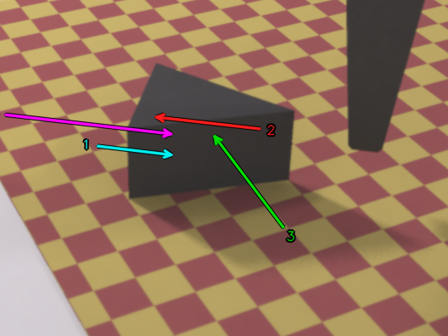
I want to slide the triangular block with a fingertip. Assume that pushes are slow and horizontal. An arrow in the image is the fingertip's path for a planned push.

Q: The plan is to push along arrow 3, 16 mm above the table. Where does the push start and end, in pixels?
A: From (283, 227) to (214, 136)

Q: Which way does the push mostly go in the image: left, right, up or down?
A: up

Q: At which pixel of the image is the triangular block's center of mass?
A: (191, 134)

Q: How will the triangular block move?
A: It slides, and turns counterclockwise by about 15° (seen from above).
